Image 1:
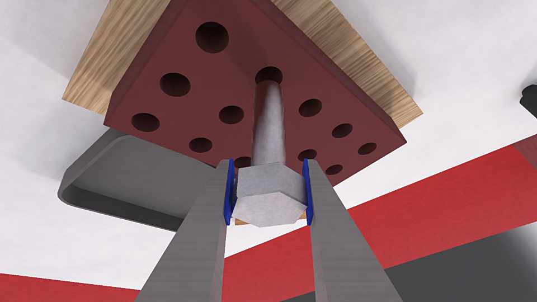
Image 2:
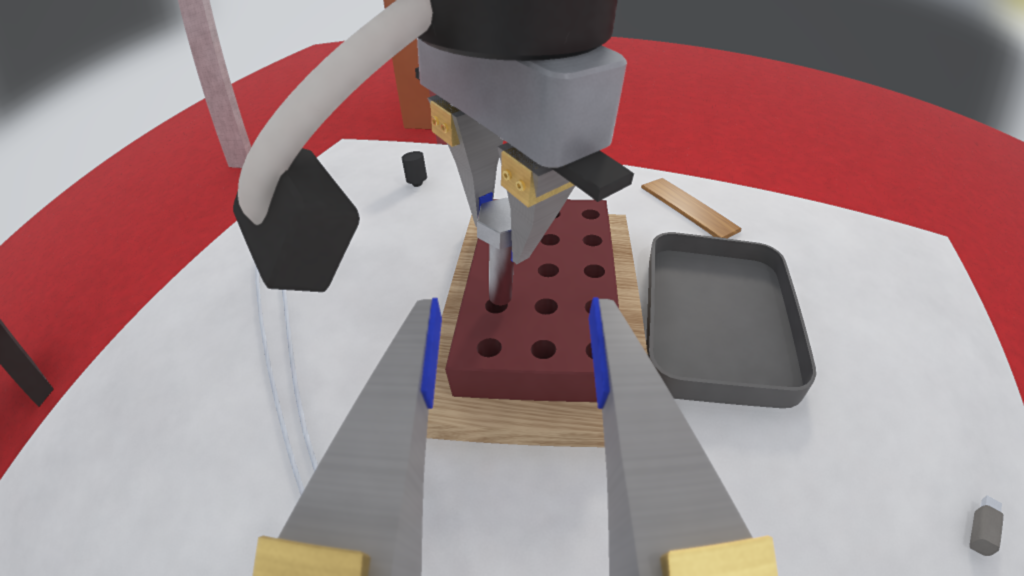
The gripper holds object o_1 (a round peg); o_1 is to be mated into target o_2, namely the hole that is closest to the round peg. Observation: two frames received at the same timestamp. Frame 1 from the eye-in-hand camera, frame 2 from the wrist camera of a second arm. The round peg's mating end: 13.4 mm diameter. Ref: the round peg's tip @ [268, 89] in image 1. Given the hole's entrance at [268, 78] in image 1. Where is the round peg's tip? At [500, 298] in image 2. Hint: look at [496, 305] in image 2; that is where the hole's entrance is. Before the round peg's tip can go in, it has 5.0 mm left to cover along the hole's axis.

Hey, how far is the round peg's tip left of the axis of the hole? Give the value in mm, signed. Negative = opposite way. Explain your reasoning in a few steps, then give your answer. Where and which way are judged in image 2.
Tip at [500, 298], hole at [496, 305]
Gap along the axis ≈ 5.0 mm
Pushed straight in, it lands at [500, 304]
Its miss has a component of 4.6 px right
Scale that way ≈ 1.68 px/mm
Offset = 4.6 / 1.68 = 2.7 mm
=> -2.7
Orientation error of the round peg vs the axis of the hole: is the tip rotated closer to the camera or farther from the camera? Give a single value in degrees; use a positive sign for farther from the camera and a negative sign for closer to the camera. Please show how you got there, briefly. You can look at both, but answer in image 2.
If it were straight, the round peg would be seen about 47° from end-on
It's seen about 39° from end-on
Its rear end leans 47 - 39 = 8° closer to the camera, so its tip points farther from the camera
=> 8
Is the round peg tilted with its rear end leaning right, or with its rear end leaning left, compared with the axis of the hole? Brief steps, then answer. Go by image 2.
Tip at [500, 298]
50 mm back along its center line: [502, 236]
If it were straight, that would be at [493, 227]
The difference has a component of 8.5 px right
At about 1.95 px/mm, that's 8.5 / 1.95 = 4.4 mm
Its rear end leans asin(4.4 / 50) = 5° that way, so its tip points left
=> right
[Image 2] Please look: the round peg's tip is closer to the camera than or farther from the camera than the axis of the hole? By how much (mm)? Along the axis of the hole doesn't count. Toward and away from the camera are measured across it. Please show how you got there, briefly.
Image 2: tip at [500, 298], hole at [496, 305]
Image 1: tip at [268, 89], hole at [268, 78]
Let g be the gap along the axis, d the offset away from image 2's camera, and s the offset to the right in image 2
s ≈ 2.7 mm
In image 2 it looks 3.9 mm out along the axis: 0.72 g + 0.69 d = 3.9
In image 1 it looks -1.7 mm across the axis (right is positive): 0.69 d - 0.72 s = -1.7
Solving: g = 5.1 mm, d = 0.4 mm
=> 0.4 mm farther
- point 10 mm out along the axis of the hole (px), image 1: [272, 91]
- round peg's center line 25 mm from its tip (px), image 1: [268, 126]
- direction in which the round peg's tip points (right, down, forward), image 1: [0.00, -0.77, 0.63]
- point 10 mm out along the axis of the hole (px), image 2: [495, 292]
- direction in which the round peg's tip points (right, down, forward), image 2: [-0.05, 0.65, 0.76]
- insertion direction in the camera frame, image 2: [0.06, 0.75, 0.66]
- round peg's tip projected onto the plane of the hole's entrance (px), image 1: [266, 83]
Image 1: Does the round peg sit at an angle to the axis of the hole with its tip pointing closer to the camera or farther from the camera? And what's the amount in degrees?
3° farther
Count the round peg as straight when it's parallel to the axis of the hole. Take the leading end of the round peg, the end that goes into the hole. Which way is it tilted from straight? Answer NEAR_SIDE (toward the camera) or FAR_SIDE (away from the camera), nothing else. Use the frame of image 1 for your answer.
FAR_SIDE
